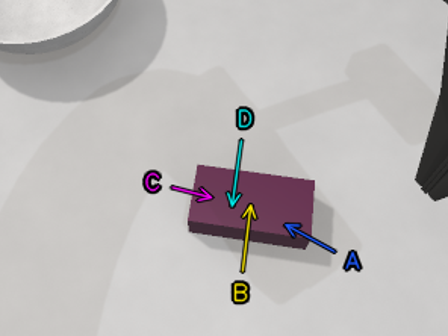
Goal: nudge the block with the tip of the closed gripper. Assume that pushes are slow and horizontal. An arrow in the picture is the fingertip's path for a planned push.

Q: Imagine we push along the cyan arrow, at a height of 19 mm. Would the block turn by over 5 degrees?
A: Yes
